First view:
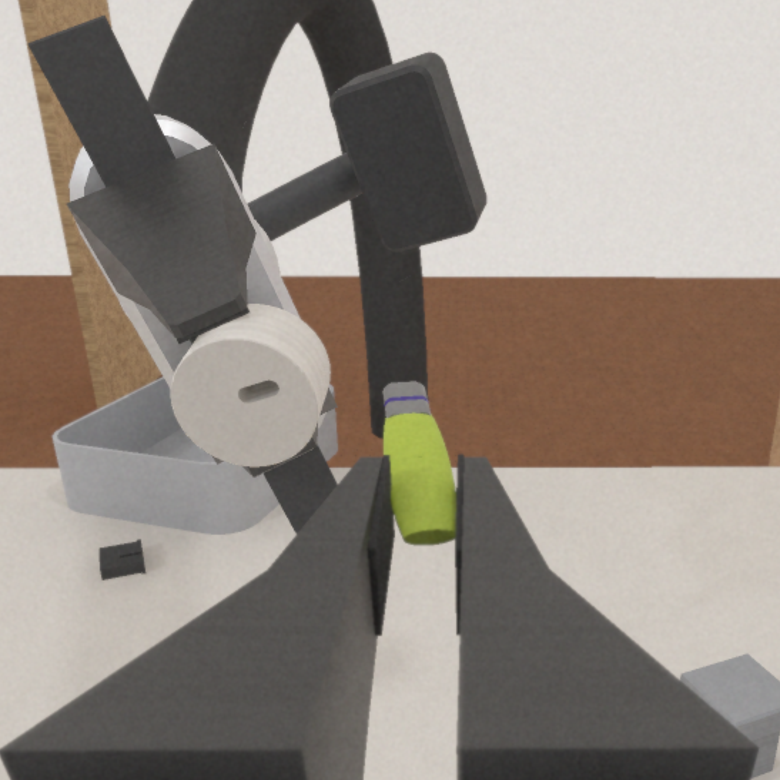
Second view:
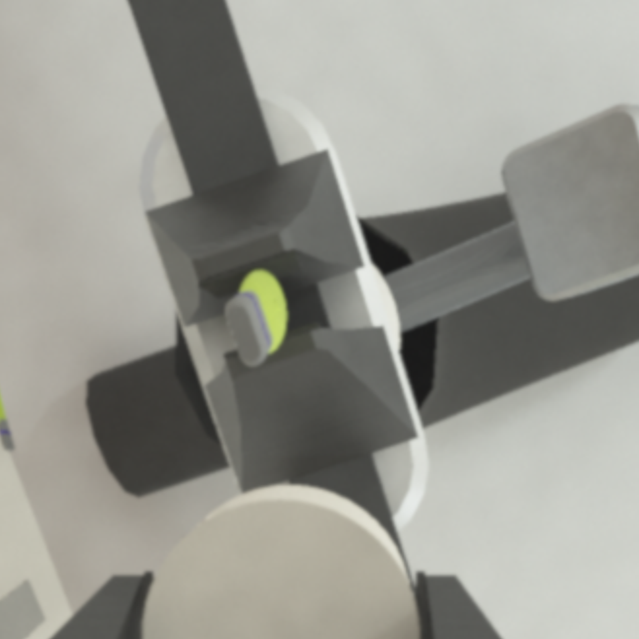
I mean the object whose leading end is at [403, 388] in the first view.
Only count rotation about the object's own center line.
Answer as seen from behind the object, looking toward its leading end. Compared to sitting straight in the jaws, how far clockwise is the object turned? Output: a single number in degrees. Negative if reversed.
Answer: 0
